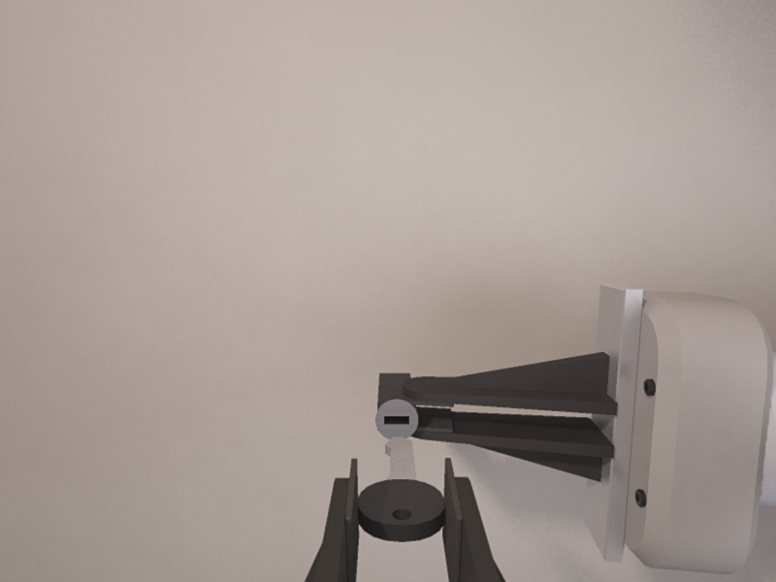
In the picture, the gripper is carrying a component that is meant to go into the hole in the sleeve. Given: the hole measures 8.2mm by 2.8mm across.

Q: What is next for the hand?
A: It's lined up and straight, so slide it straight in.
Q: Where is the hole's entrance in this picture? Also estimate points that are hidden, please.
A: x=396, y=420
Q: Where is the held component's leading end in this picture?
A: x=397, y=441
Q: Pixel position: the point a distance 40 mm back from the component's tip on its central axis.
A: x=401, y=519
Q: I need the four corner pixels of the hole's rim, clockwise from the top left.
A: x=384, y=415, x=409, y=415, x=409, y=424, x=384, y=424
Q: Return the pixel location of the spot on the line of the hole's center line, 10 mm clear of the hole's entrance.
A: x=397, y=432
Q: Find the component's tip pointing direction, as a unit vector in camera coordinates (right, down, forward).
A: [0.00, -0.10, 1.00]
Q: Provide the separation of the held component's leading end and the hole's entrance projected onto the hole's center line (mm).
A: 16.9 mm
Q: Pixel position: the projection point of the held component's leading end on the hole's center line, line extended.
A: x=398, y=441
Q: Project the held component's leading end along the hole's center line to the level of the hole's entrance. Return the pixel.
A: x=396, y=419
